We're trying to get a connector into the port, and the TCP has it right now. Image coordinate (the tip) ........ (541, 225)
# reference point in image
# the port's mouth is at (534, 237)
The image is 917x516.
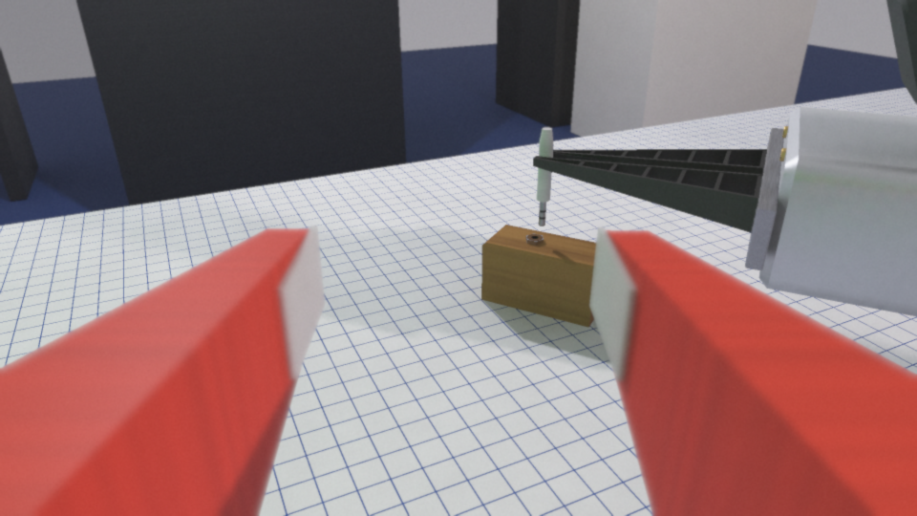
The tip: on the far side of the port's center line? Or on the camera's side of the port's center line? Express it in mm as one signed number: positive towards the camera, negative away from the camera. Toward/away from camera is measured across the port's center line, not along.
0.9
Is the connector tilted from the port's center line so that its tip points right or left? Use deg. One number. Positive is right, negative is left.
0
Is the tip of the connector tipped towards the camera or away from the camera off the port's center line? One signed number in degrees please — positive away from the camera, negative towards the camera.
0
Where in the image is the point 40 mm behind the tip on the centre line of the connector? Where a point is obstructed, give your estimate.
(546, 147)
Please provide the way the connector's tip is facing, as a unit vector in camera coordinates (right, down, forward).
[0.01, 0.89, 0.46]
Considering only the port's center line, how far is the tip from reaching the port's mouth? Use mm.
7.1 mm
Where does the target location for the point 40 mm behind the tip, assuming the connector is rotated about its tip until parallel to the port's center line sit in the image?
(546, 147)
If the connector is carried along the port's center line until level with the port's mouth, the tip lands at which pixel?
(541, 238)
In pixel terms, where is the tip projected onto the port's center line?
(535, 224)
